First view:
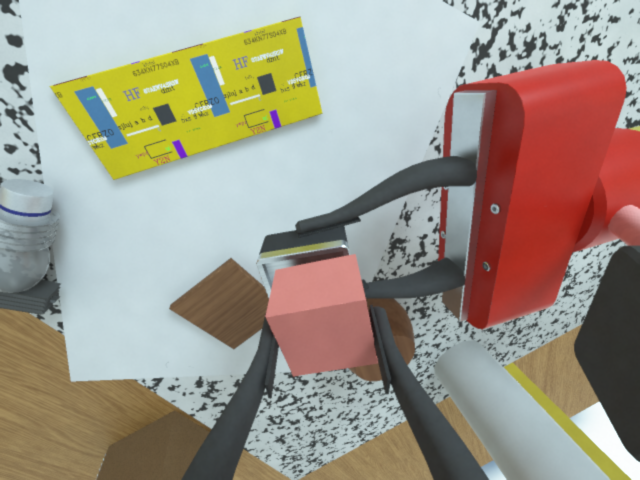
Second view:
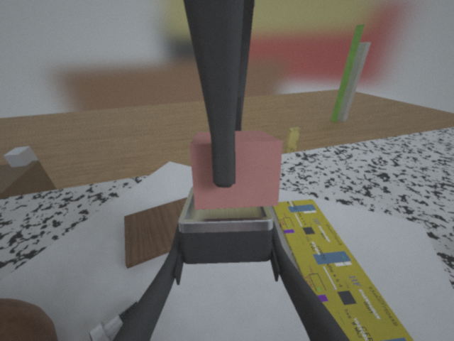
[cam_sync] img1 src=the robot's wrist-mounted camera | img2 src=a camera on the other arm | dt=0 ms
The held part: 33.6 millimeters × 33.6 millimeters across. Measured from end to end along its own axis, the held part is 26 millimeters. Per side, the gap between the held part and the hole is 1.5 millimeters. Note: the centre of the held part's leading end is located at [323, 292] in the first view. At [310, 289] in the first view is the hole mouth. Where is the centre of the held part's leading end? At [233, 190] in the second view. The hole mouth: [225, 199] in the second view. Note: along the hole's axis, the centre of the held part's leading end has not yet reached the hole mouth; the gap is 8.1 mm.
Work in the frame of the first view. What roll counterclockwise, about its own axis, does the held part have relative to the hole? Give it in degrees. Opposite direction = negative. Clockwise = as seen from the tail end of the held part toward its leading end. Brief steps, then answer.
Across its leading end, its midline runs from [287, 299] to [361, 285]
Matched to the hole, that would run from [286, 297] to [361, 286]
So it's rolled about 3° counterclockwise
Answer: 3
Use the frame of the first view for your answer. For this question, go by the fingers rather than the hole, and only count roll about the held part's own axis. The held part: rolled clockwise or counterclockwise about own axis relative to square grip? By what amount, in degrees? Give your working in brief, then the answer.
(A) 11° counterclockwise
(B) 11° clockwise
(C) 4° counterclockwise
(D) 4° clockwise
Across its leading end, its midline runs from [287, 299] to [361, 285]
Square in the fingers, that would run from [285, 293] to [362, 290]
So it's rolled about 11° counterclockwise
Answer: A
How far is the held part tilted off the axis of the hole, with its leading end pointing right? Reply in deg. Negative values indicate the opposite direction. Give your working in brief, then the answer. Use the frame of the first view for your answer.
Leading end at [323, 292]
20 mm back along its center line: [325, 327]
If it were straight, that would be at [325, 327]
The difference has a component of 0.0 px right
At about 2.65 px/mm, that's 0.0 / 2.65 = 0.0 mm
Its tail end leans asin(0.0 / 20) = 0° that way
Answer: 0
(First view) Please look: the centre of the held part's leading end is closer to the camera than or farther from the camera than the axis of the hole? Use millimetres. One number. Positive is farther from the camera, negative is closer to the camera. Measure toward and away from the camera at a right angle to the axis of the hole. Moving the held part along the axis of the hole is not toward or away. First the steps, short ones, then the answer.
The first view: leading end at [323, 292], hole at [310, 289]
The second view: leading end at [233, 190], hole at [225, 199]
Let g be the gap along the axis, d the offset away from the first view's camera, and s the offset to the right in the first view
s ≈ 6.2 mm
In the first view it looks 1.2 mm out along the axis: 0.65 g + 0.76 d - 0.03 s = 1.2
In the second view it looks 3.9 mm across the axis (right is positive): -0.98 d - 0.19 s = 3.9
Solving: g = 8.2 mm, d = -5.2 mm
Answer: -5.2
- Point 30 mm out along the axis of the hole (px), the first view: [308, 341]
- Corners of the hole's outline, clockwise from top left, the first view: [261, 264], [343, 251], [353, 311], [282, 321]
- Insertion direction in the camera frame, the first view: [-0.01, -0.51, 0.86]
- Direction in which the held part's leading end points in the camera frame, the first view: [-0.01, -0.51, 0.86]
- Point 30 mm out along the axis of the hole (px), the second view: [223, 143]
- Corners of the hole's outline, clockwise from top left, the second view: [195, 186], [254, 185], [267, 217], [184, 219]
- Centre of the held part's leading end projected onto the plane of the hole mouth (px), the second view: [233, 205]
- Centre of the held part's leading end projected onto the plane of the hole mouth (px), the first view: [323, 280]
